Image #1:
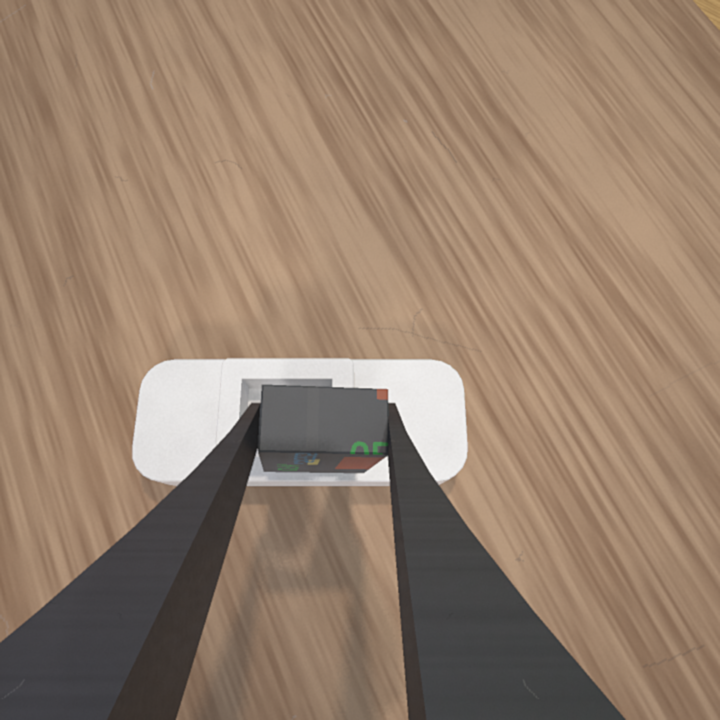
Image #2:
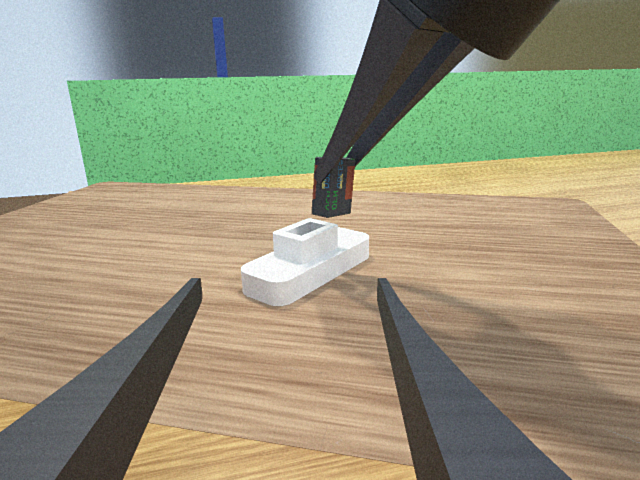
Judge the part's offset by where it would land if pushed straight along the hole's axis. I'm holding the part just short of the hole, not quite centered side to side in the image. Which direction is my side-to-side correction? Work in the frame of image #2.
Leftward.
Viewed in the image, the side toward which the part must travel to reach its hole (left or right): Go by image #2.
Left
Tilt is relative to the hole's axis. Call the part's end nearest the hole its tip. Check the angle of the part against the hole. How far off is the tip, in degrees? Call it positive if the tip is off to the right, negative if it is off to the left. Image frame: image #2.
-5°
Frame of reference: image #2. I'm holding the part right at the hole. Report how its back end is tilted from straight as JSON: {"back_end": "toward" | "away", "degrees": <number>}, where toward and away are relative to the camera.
{"back_end": "away", "degrees": 6}
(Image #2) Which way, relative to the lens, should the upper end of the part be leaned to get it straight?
Toward the lens
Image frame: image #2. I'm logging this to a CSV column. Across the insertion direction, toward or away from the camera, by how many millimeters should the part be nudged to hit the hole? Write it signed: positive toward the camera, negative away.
-1.7
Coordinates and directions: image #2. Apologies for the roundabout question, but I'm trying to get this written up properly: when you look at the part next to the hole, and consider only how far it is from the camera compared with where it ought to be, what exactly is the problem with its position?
It's too close to the camera
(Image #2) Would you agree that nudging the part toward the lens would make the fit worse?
Yes
